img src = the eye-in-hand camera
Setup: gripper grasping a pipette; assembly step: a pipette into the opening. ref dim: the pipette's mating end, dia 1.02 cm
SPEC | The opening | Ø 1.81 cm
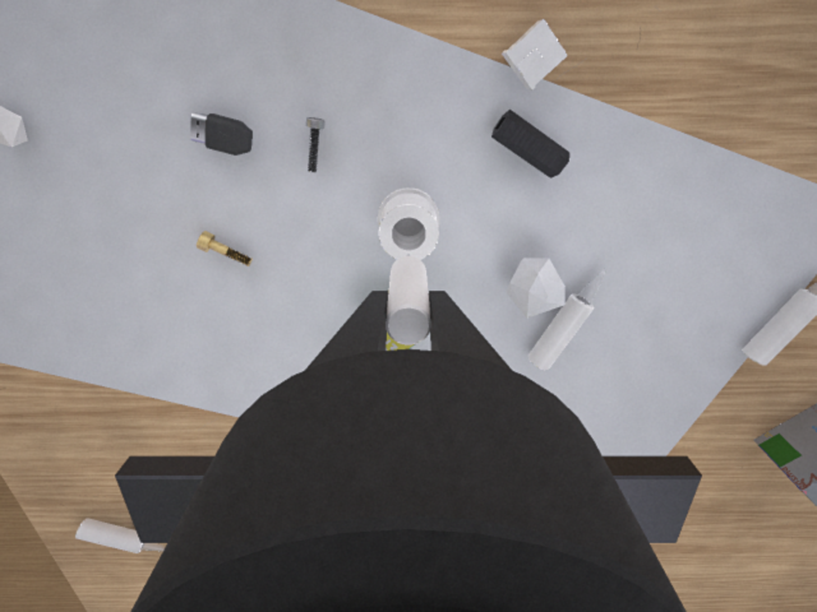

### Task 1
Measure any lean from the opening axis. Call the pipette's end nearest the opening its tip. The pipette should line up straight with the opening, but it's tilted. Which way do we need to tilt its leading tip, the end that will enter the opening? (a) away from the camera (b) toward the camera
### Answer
b
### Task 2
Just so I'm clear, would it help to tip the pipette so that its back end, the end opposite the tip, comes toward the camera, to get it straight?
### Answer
No
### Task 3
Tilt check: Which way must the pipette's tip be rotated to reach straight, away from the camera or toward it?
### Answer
The tip must be rotated 3° toward the camera.
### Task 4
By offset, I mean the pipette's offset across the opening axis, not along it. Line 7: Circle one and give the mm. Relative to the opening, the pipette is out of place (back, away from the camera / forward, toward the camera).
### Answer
Back, away from the camera, 5 mm
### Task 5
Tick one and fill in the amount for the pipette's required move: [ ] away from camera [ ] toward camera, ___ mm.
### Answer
Toward camera, 5 mm
